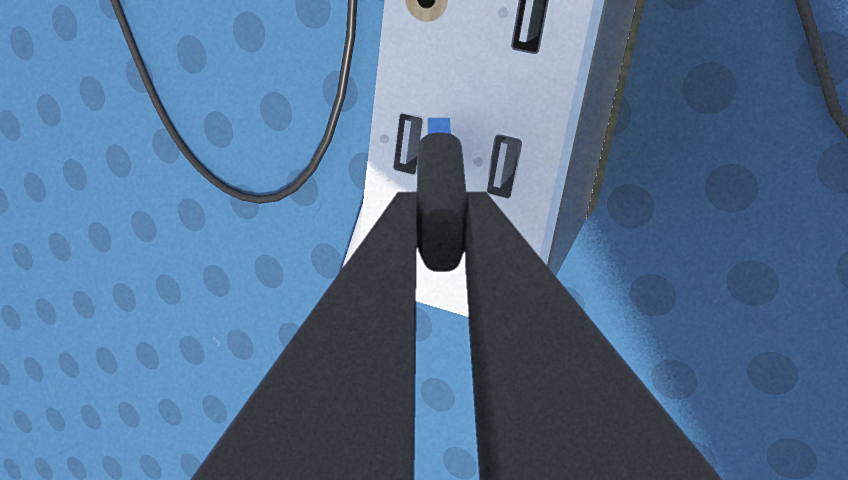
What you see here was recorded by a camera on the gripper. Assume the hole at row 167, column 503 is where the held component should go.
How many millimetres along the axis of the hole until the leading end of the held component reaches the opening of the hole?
4 mm
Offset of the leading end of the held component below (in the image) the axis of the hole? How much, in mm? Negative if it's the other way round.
-5
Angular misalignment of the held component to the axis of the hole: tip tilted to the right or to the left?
left
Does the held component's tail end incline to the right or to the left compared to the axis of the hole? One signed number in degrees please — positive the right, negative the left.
20
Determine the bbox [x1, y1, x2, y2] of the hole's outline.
[486, 135, 521, 198]
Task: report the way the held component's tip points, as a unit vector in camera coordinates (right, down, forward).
[0.00, -0.52, 0.85]
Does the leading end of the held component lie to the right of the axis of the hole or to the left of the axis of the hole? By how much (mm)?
left, 13 mm
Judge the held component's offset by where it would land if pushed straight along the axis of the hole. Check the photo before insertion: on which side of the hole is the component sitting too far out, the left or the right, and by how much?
The left, 13 mm
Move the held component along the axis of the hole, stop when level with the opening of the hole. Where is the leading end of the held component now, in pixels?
(444, 139)
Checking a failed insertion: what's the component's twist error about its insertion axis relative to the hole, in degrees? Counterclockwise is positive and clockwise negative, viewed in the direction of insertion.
6°
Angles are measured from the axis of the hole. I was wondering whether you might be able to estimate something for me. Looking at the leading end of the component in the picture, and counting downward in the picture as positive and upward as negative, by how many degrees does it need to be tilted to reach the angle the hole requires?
+10°
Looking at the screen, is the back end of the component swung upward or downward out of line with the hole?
downward
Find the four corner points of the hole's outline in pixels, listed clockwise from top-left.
(496, 135), (521, 140), (510, 198), (486, 192)
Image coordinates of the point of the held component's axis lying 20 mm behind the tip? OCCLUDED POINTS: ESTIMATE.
(440, 189)
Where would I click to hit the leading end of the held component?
(438, 144)
